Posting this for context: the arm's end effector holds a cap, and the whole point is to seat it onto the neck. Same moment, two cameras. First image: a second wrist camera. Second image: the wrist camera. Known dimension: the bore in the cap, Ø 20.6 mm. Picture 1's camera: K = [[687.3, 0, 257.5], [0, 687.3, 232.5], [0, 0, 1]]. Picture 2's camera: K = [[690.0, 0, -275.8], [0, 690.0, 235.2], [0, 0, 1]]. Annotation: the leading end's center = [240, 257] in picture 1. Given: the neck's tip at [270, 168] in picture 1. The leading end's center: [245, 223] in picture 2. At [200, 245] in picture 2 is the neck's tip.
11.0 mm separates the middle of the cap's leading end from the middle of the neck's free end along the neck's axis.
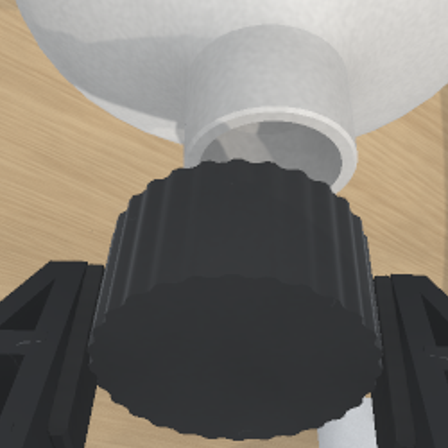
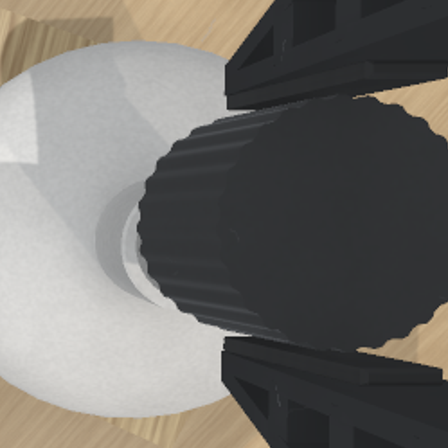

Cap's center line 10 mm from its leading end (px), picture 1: [236, 340]
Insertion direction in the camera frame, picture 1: [-0.02, -0.85, 0.53]
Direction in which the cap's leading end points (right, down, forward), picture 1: [0.01, -0.71, 0.70]
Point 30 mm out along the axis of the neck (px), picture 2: [353, 271]
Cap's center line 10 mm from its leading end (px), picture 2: [318, 223]
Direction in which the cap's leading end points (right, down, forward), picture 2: [0.01, -0.02, 1.00]
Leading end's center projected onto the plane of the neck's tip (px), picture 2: [201, 219]
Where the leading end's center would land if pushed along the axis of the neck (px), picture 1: [239, 168]

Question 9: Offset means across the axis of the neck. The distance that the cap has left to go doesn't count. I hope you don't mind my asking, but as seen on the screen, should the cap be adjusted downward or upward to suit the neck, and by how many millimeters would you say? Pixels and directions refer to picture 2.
Downward, 3.3 mm

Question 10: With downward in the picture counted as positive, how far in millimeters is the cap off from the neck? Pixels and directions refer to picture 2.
-3.3 mm

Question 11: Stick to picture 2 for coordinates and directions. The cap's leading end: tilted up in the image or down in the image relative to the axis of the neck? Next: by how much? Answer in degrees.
4.2 degrees down

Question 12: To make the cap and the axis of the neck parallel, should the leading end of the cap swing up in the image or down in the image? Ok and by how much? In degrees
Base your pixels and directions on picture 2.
4.2 degrees up

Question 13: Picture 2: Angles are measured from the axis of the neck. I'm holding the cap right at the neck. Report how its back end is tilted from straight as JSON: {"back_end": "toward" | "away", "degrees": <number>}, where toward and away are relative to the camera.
{"back_end": "away", "degrees": 11.7}

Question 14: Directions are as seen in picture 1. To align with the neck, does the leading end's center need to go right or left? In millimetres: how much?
3.4 mm right

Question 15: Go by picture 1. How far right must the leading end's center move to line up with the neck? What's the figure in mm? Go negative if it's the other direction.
3.4
